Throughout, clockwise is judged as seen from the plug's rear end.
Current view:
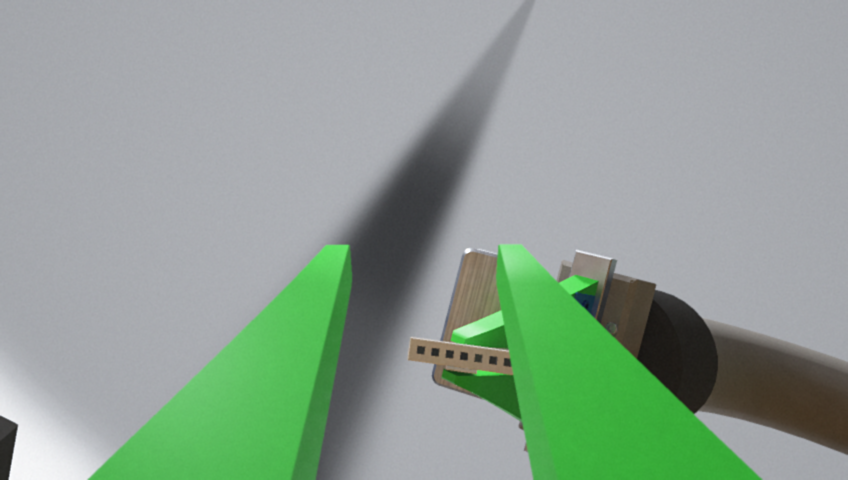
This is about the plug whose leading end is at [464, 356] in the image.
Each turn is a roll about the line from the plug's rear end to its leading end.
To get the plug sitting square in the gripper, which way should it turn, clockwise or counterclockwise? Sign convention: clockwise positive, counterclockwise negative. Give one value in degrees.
-7.3
